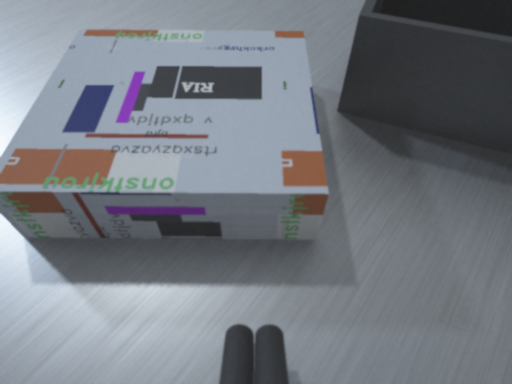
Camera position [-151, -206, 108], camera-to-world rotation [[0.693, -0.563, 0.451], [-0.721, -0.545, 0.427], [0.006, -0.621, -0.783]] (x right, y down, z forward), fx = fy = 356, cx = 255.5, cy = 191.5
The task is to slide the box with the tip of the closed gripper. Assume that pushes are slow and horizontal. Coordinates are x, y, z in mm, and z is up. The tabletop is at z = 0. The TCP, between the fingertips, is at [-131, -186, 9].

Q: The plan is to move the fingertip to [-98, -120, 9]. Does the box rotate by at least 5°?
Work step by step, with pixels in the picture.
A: The push goes from [254, 338] to [189, 154].
In the picture, it goes mostly up.
The center of mass is at [182, 120]. Projected to the push's height, it's at [183, 128].
The push's line passes through the center of mass.
Pushing up, through the center of mass, slides it with almost no turn.
Answer: No

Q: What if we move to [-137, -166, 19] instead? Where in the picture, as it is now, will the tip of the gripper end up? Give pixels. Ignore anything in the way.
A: [183, 289]
